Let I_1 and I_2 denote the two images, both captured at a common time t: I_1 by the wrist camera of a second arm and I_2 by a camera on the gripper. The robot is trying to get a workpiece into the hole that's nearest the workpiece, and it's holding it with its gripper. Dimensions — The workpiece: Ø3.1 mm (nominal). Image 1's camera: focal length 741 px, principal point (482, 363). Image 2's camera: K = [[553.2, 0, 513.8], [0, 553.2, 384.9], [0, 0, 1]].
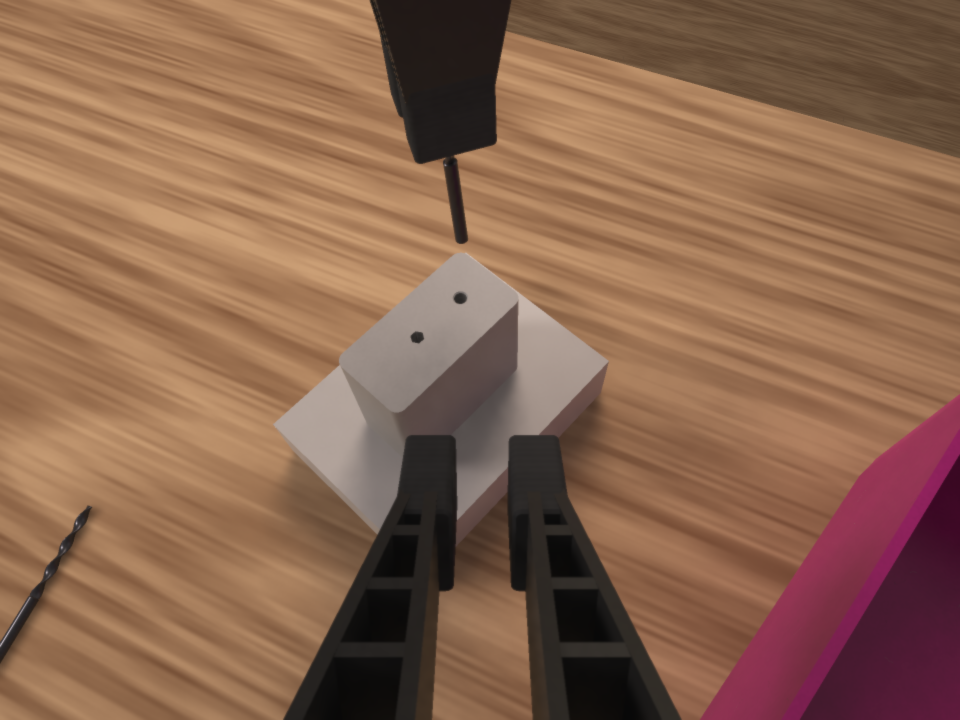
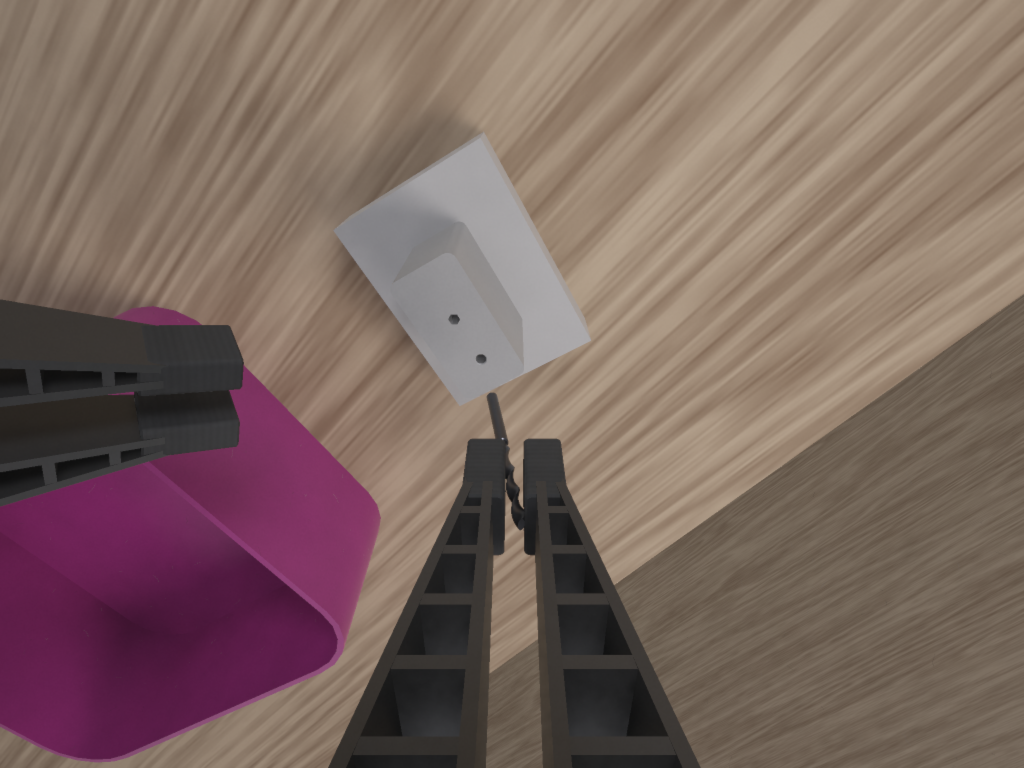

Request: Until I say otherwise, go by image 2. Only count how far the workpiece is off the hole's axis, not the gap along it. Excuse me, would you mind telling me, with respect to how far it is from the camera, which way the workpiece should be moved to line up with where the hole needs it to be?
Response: Nearer the camera

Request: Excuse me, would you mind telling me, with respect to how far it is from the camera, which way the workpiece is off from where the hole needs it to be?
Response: Too far from the camera

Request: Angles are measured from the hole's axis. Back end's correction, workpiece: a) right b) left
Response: b

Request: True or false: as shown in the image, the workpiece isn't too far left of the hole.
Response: True

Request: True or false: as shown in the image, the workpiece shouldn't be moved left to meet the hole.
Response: False

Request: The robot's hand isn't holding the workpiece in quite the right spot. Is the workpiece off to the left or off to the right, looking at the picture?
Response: It's off to the right.
